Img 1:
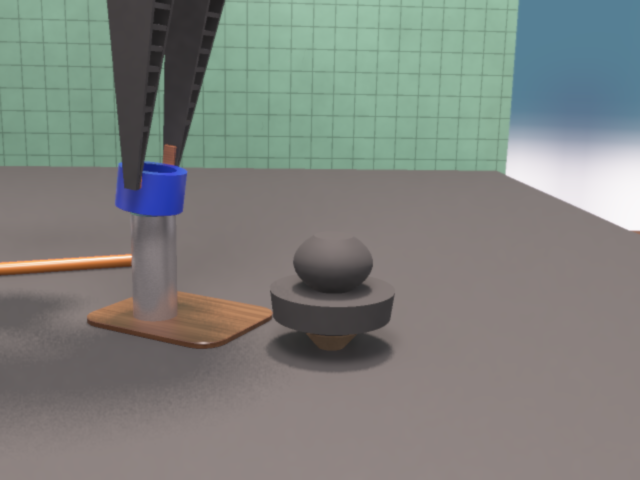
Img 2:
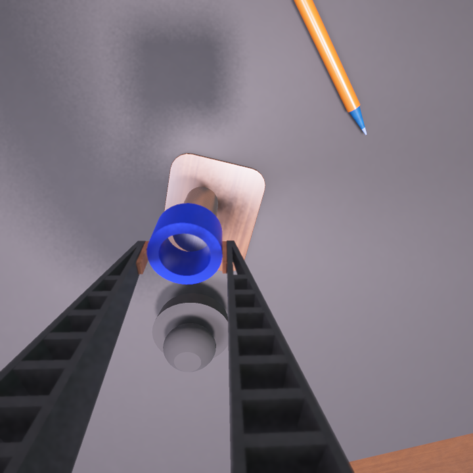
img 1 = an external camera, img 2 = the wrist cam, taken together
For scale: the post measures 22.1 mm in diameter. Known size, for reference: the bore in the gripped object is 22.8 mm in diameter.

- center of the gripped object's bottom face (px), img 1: (149, 207)
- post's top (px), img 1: (153, 212)
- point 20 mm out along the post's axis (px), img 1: (152, 172)
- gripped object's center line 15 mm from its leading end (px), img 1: (152, 177)
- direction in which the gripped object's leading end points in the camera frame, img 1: [-0.15, 0.96, 0.24]
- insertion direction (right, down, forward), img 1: [-0.02, 0.98, 0.22]
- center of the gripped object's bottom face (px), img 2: (189, 232)
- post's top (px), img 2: (193, 232)
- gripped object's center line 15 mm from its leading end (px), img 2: (186, 249)
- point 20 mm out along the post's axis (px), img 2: (189, 250)
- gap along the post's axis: 2.6 mm
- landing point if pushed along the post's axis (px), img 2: (190, 230)
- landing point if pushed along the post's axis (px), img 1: (149, 213)

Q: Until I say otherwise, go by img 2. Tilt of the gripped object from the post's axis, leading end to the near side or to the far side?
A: near side

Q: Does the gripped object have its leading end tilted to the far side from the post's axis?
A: no

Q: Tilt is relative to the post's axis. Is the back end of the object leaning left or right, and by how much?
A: Right, 3°

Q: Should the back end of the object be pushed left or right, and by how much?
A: Left, 3°

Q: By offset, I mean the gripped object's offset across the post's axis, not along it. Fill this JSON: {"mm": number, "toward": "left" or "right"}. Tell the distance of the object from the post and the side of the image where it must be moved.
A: {"mm": 2.0, "toward": "right"}

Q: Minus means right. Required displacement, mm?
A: -2.0 mm

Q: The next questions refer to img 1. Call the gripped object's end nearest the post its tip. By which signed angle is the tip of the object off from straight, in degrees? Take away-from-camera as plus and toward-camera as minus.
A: +3°

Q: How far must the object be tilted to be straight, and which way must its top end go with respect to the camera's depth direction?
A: 3 degrees, top end away from the camera
